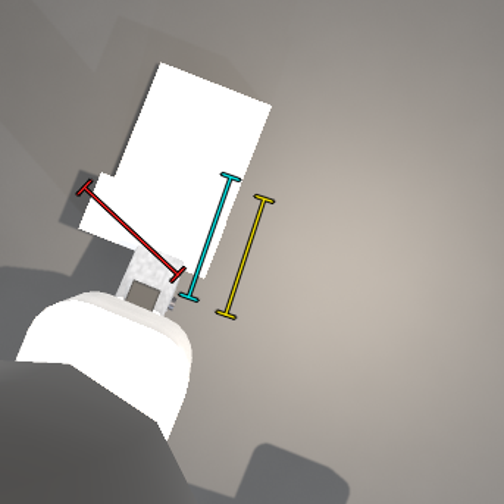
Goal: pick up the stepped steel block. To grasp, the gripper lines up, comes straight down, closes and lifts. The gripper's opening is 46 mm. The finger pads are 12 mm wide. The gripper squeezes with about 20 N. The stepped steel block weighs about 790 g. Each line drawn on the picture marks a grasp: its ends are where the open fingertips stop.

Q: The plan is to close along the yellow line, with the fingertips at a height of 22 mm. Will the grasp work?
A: No
